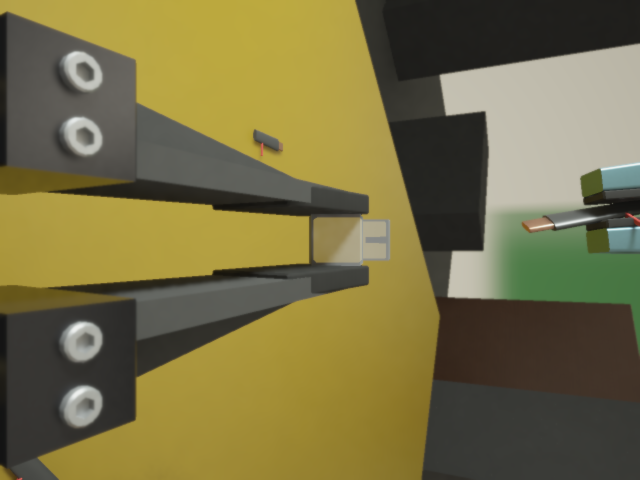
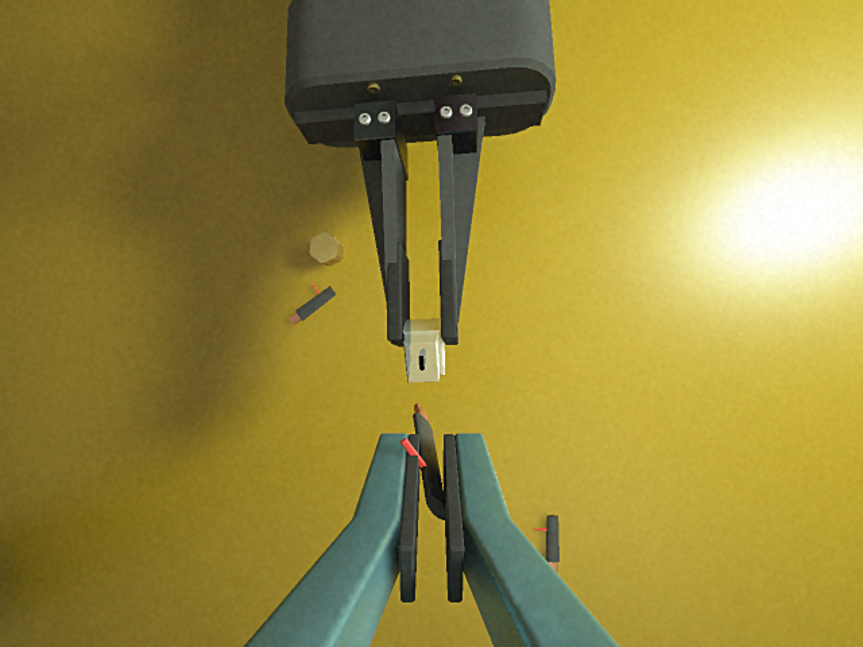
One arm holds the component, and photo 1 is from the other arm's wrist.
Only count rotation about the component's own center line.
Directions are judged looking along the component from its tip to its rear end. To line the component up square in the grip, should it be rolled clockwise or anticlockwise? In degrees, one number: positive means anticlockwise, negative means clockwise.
30.7

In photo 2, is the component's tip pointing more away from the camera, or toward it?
Away
